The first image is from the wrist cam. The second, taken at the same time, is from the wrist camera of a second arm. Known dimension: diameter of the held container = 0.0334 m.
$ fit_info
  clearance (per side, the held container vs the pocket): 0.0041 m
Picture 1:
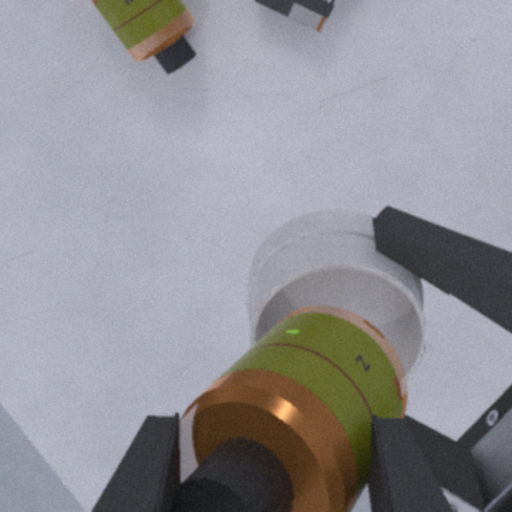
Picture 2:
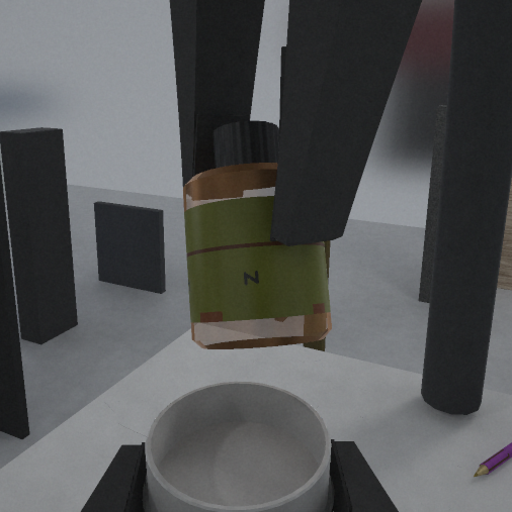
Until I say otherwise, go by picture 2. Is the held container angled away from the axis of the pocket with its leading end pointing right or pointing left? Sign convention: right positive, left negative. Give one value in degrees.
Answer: 5

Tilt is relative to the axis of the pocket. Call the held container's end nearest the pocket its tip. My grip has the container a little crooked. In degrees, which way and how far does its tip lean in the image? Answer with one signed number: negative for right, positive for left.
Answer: -5°

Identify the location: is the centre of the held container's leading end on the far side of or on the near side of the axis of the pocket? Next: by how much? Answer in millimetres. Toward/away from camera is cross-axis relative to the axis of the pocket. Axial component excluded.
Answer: Far side, 6.4 mm

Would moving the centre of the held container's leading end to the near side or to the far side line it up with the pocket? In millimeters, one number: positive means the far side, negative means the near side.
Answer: -6.4

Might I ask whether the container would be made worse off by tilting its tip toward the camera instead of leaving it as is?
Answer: Yes
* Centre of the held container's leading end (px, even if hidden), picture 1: (336, 375)
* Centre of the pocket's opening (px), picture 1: (338, 339)
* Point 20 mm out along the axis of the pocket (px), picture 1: (344, 398)
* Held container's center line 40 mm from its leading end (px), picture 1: (250, 482)
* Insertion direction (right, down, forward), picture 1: [-0.02, -0.37, 0.93]
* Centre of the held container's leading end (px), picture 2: (262, 342)
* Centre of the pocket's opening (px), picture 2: (238, 435)
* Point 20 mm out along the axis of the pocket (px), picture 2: (238, 364)
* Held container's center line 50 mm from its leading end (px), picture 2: (246, 140)
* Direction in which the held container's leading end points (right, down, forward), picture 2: [0.08, 0.99, -0.14]
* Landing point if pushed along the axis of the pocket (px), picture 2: (261, 418)
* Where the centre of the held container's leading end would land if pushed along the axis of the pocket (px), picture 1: (331, 312)

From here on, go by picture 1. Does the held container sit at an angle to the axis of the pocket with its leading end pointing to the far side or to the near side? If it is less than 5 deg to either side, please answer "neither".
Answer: Far side

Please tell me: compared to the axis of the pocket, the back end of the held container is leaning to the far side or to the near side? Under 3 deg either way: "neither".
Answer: Near side
